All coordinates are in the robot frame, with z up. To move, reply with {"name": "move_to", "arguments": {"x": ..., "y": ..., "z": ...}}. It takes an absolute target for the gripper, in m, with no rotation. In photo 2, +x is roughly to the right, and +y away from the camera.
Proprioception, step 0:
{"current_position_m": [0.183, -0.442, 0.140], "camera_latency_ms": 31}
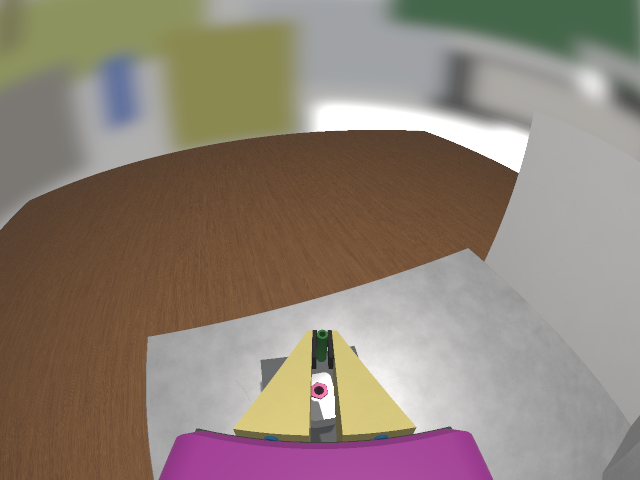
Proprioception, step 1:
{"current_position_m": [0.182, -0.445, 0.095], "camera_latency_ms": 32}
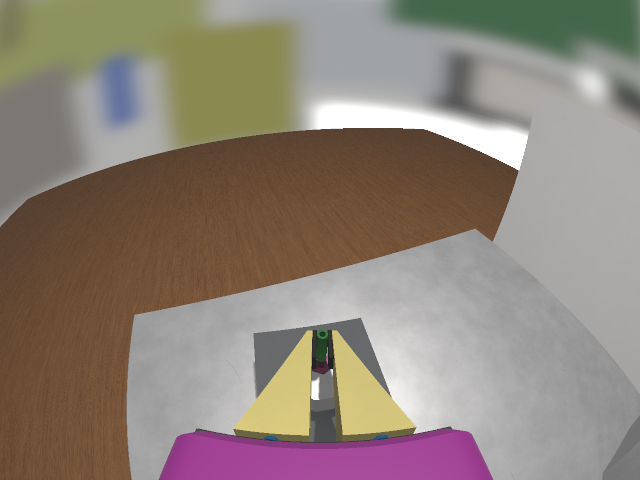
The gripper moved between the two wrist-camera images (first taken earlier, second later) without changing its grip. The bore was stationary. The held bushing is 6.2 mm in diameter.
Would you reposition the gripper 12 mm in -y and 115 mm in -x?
{"name": "move_to", "arguments": {"x": 0.067, "y": -0.457, "z": 0.095}}
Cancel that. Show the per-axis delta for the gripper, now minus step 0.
[-0.001, -0.003, -0.045]
